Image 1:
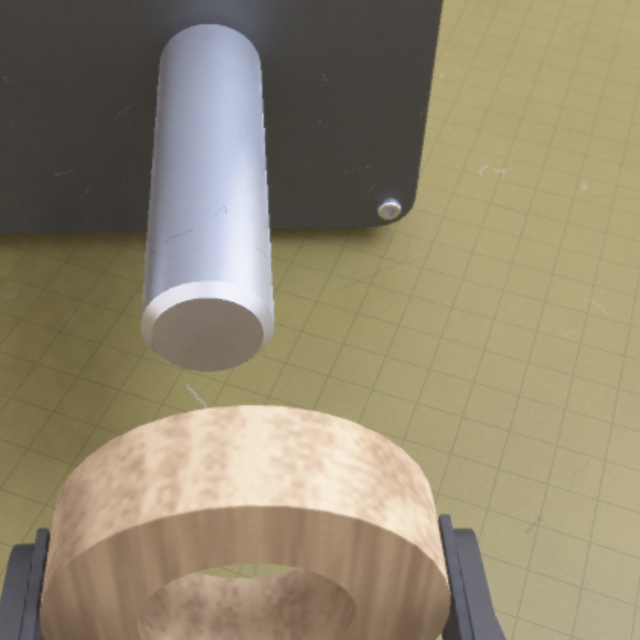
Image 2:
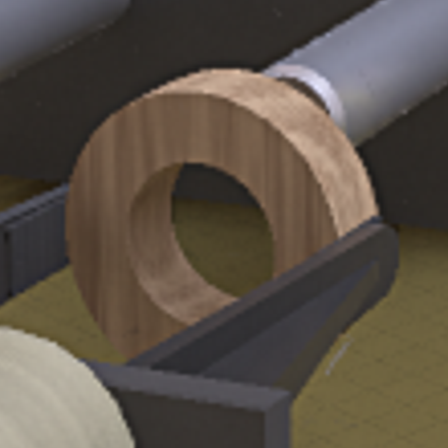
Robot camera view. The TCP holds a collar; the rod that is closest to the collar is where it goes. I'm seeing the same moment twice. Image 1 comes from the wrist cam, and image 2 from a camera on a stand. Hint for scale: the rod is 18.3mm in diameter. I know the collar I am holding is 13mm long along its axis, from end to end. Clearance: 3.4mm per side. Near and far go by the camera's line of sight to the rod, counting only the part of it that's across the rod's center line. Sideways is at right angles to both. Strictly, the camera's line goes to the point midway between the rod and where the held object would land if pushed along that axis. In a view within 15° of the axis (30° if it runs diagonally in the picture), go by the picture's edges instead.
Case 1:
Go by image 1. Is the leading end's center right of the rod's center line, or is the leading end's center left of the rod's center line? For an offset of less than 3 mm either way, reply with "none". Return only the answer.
Right

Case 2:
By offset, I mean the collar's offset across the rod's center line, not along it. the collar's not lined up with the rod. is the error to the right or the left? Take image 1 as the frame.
to the right

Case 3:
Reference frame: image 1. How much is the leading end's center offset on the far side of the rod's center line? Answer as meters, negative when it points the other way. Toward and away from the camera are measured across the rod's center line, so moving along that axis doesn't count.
0.0069

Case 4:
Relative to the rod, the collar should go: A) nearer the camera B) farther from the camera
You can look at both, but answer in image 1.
A
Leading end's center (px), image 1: [246, 524]
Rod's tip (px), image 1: [207, 336]
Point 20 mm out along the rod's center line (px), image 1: [206, 459]
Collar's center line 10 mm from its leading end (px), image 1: [248, 598]
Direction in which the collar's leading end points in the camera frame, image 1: [-0.07, -0.67, 0.74]
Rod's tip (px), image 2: [289, 122]
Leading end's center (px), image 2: [242, 219]
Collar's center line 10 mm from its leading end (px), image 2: [210, 238]
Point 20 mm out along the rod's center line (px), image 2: [229, 161]
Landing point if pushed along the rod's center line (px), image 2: [317, 167]
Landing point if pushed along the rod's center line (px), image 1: [243, 367]
